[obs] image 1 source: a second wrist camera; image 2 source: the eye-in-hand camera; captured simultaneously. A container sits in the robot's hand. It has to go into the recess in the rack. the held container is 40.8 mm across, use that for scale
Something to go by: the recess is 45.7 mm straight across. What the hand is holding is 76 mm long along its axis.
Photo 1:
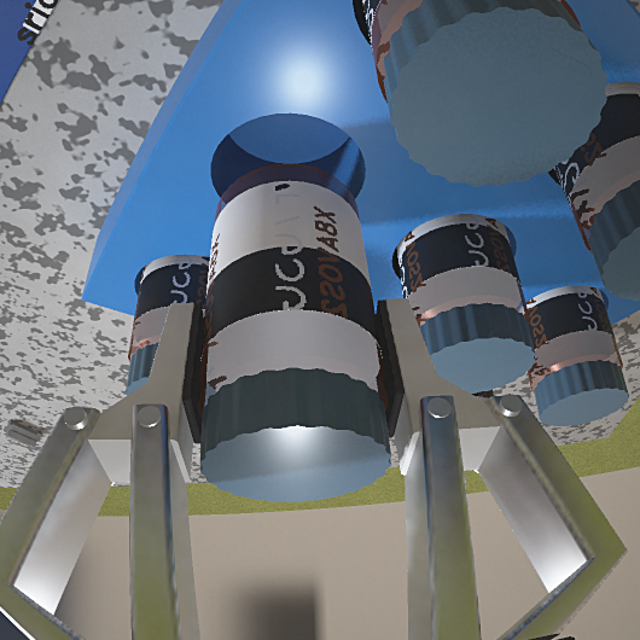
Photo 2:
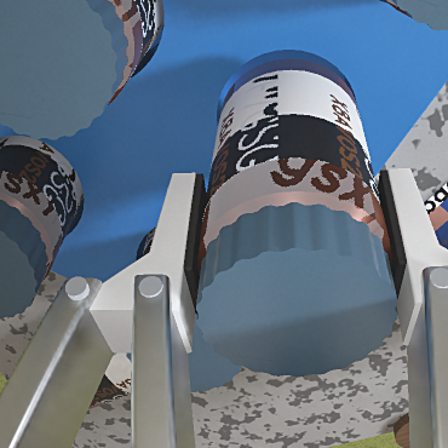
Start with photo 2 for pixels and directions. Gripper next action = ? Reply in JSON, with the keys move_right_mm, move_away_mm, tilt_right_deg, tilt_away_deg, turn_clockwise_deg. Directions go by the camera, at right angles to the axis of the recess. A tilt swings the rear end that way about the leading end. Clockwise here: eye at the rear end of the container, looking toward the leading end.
{"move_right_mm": -0.5, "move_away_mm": 5.0, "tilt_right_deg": 2, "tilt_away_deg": -6, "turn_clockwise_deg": 0}
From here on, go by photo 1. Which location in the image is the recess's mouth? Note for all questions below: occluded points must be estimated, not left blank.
(287, 175)
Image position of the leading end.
(286, 217)
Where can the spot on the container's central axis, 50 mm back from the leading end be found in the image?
(291, 362)
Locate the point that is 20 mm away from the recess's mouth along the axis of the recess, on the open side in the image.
(286, 224)
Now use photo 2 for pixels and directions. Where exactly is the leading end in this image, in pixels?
(289, 118)
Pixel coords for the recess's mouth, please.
(287, 117)
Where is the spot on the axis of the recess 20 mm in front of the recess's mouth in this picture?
(290, 144)
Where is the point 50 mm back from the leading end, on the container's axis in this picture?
(293, 230)
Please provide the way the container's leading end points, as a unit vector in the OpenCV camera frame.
[-0.09, -0.65, 0.76]
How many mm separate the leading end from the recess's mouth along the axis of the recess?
12.6 mm
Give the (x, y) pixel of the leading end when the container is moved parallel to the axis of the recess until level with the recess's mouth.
(287, 102)
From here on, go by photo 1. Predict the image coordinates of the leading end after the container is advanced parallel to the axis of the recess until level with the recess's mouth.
(287, 187)
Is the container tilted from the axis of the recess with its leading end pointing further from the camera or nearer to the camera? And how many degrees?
Further, 6°
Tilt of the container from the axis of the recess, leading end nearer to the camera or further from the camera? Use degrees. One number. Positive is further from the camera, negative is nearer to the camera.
6
